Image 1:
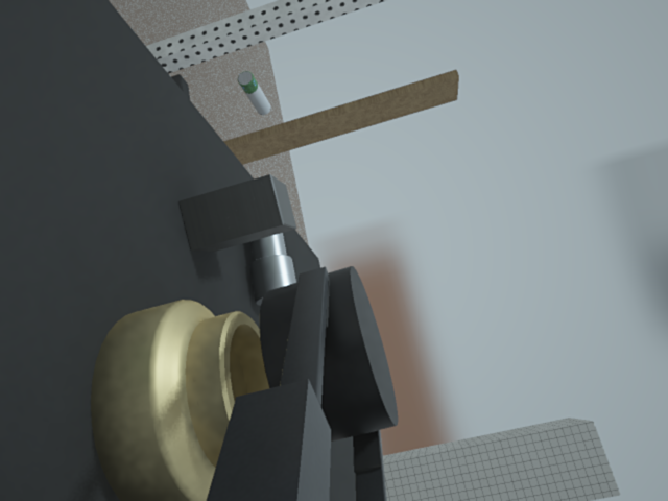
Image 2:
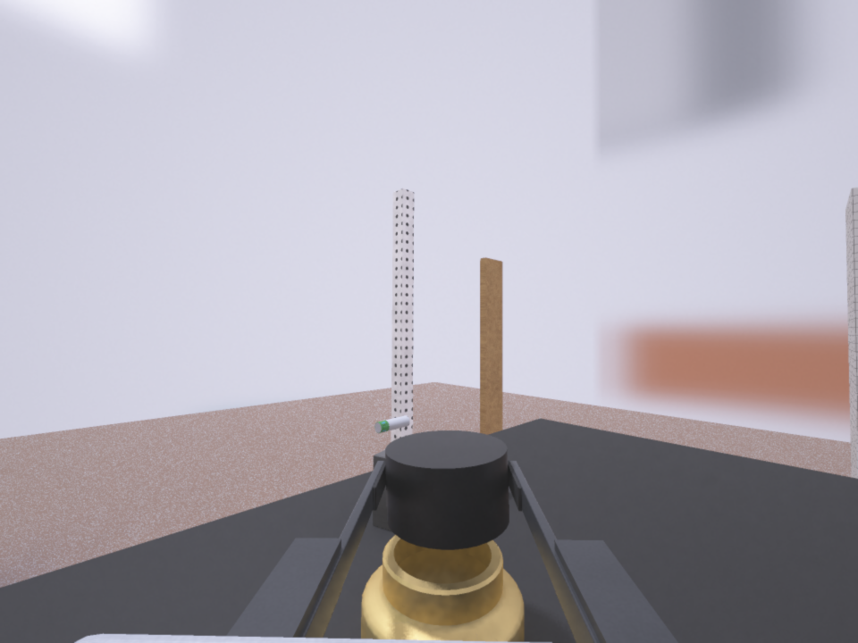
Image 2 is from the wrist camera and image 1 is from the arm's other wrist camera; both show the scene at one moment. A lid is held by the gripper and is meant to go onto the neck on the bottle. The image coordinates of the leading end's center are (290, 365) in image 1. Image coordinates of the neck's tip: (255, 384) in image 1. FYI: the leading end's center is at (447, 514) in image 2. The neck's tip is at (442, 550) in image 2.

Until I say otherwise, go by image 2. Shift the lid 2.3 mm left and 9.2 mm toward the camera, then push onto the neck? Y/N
No. Tilt the lid's rear end 2 degrees right, pivoting on its leading end. Then make that move, and push it straight on.
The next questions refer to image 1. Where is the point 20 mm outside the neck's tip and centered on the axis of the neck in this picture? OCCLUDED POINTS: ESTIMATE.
(312, 371)
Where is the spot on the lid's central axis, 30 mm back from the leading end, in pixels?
(372, 343)
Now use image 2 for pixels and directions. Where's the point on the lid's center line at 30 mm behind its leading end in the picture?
(445, 448)
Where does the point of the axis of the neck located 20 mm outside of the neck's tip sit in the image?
(442, 503)
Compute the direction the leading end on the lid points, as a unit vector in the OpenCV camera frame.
[0.03, 1.00, -0.03]
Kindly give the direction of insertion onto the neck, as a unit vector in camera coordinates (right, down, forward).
[-0.01, 1.00, -0.02]
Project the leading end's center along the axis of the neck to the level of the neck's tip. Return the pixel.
(447, 538)
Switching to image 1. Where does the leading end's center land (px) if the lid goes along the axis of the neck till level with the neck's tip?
(262, 372)
